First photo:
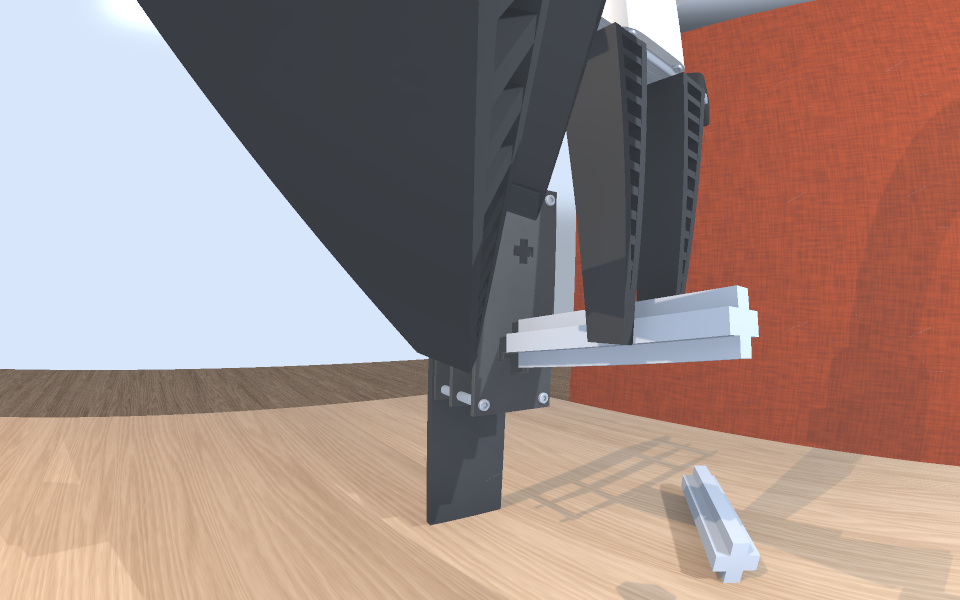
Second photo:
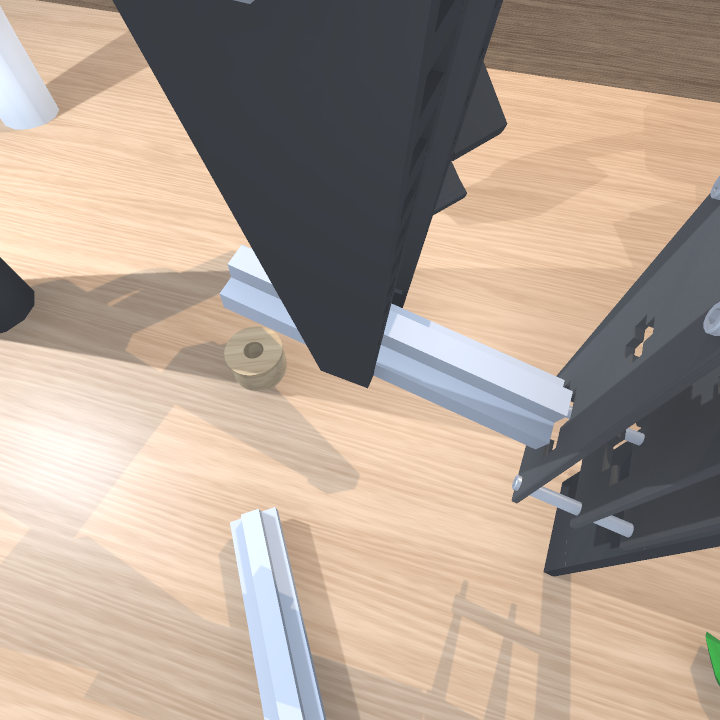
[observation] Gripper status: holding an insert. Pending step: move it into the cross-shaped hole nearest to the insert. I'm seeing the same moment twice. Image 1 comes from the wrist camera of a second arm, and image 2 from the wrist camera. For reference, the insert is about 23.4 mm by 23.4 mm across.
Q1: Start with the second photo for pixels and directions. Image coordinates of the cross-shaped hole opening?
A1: (556, 419)
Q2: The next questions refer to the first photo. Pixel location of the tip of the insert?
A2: (525, 343)
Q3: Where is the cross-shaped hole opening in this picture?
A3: (520, 348)
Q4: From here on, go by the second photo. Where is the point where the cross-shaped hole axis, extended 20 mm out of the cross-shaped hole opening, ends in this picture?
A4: (498, 396)
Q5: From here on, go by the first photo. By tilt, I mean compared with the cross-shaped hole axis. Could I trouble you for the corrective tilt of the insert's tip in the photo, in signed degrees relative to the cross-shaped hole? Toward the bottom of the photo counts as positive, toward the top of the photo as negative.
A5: -9°
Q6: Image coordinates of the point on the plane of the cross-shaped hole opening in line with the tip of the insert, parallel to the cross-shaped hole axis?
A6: (521, 343)
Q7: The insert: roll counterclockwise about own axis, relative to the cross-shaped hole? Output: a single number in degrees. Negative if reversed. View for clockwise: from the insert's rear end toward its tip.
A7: -4
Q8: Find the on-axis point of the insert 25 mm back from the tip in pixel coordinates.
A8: (559, 340)
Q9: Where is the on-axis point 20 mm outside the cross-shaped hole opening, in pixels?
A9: (546, 353)
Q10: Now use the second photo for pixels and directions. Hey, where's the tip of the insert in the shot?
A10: (550, 414)
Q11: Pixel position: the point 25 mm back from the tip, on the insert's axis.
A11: (480, 383)
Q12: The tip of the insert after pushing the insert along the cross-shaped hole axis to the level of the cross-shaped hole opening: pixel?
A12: (559, 418)
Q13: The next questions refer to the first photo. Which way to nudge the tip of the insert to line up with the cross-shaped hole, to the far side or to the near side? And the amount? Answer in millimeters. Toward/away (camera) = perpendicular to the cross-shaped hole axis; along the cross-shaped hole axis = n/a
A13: 0.4 mm to the near side
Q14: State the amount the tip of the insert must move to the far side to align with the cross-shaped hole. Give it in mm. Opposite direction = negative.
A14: -0.4
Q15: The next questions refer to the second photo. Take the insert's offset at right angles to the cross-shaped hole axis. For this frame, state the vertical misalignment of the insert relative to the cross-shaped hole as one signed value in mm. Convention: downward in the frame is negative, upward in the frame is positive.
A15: +0.6 mm
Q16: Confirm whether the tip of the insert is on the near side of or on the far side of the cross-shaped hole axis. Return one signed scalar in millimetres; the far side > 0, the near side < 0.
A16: -2.6
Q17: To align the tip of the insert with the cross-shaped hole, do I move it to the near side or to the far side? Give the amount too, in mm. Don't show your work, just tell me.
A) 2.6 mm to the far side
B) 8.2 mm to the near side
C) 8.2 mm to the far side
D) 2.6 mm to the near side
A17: A
